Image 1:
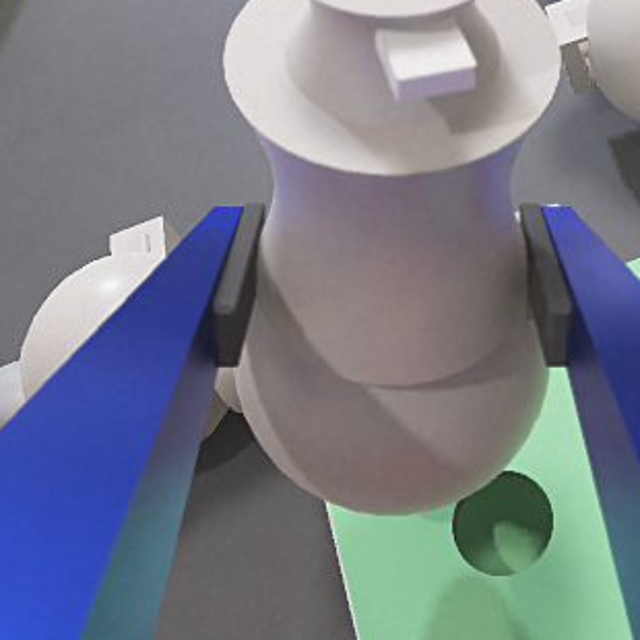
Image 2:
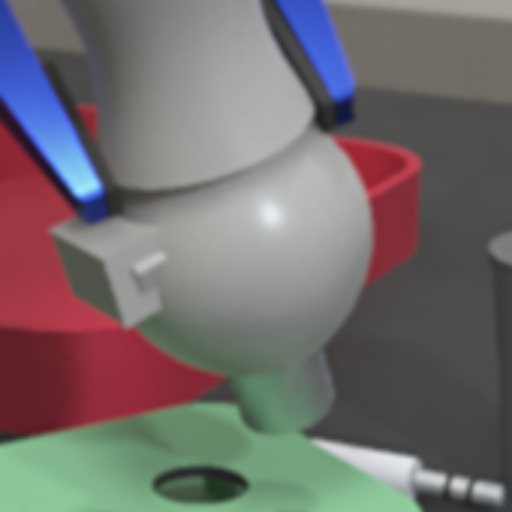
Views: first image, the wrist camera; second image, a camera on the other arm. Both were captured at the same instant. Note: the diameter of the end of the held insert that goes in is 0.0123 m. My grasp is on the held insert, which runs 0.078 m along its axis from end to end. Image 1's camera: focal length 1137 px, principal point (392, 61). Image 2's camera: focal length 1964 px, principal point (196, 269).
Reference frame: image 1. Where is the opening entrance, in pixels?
(502, 521)
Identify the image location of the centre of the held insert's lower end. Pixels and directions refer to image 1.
(392, 468)
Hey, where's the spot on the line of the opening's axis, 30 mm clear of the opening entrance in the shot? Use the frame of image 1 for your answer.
(432, 421)
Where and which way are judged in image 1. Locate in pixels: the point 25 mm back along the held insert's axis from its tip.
(392, 350)
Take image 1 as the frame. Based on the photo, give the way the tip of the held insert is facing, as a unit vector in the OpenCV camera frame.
[0.00, 0.74, 0.68]
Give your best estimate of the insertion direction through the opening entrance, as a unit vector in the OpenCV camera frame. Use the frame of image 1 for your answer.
[0.31, 0.63, 0.71]
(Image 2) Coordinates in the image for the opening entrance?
(200, 484)
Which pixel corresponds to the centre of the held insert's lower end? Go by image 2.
(288, 408)
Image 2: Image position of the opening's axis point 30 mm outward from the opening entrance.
(200, 263)
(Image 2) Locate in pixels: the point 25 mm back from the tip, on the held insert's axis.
(237, 240)
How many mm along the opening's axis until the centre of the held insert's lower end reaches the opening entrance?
11.0 mm
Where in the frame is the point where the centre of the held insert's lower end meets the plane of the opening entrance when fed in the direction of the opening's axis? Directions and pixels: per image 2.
(287, 487)
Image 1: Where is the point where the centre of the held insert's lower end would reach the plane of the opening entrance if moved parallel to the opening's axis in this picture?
(418, 501)
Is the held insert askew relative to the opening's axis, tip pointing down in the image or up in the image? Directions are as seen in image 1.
down
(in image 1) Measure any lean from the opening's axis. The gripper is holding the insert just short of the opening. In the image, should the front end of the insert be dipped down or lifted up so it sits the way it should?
up
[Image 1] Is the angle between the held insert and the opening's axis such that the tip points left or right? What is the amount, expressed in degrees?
18 deg left
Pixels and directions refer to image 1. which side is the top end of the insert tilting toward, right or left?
right
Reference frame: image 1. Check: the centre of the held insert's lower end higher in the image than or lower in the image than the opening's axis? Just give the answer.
higher
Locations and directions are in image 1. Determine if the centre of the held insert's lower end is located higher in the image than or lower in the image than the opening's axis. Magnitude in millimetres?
3.8 mm higher
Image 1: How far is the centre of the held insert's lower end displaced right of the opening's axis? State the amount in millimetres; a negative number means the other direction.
-10.6
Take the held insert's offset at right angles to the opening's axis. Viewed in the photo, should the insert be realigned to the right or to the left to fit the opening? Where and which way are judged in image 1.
Right
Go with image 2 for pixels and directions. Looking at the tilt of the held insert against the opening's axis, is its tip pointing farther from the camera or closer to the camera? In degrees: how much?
11 deg farther
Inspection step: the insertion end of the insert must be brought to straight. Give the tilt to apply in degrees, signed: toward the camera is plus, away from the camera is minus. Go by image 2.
11°
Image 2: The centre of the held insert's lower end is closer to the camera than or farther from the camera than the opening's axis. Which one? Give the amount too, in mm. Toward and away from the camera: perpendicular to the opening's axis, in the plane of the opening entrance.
0.5 mm closer
